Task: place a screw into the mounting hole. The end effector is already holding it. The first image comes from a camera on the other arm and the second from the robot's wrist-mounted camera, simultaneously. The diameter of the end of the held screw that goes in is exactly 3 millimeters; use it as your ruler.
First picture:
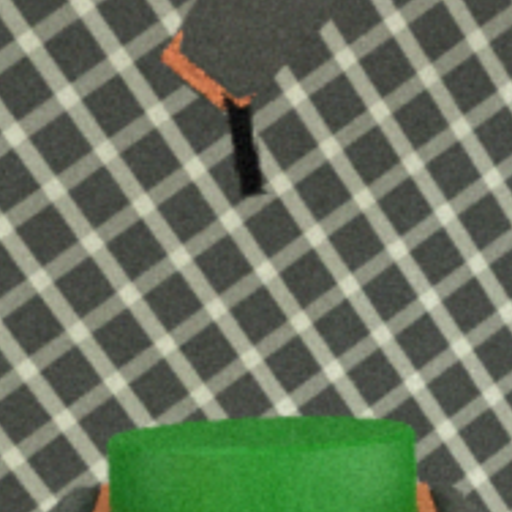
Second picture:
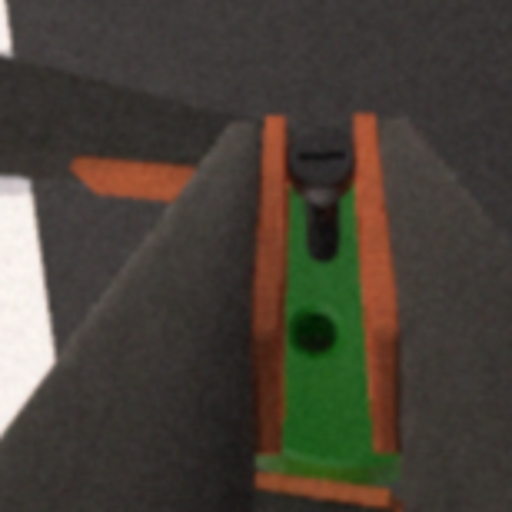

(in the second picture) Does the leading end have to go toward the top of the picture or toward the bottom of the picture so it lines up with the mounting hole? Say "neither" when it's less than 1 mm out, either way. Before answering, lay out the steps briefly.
Leading end at [323, 248], mounting hole at [316, 331]
Gap along the axis ≈ 22.1 mm
Pushed straight in, it lands at [317, 312]
Its miss has a component of 18.8 px toward the top of the picture
Scale that way ≈ 9.9 px/mm
Offset = 18.8 / 9.9 = 1.9 mm
So: down
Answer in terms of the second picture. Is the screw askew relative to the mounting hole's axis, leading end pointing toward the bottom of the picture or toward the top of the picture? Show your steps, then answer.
Leading end at [323, 248]
10 mm back along its center line: [322, 198]
If it were straight, that would be at [326, 214]
The difference has a component of 15.6 px toward the top of the picture
At about 11.51 px/mm, that's 15.6 / 11.51 = 1.4 mm
Its tail end leans asin(1.4 / 10) = 8° that way, so its leading end points toward the bottom of the picture
So: down
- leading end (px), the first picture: [252, 196]
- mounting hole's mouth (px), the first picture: [282, 432]
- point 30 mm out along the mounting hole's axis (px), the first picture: [270, 109]
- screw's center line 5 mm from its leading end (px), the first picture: [243, 142]
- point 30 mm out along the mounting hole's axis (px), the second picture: [324, 243]
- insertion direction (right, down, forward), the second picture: [-0.02, 0.42, 0.91]
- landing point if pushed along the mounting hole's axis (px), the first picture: [262, 433]
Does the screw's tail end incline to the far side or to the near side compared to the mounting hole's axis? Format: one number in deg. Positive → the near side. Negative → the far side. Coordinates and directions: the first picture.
3
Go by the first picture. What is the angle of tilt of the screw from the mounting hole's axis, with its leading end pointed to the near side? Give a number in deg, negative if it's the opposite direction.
-3
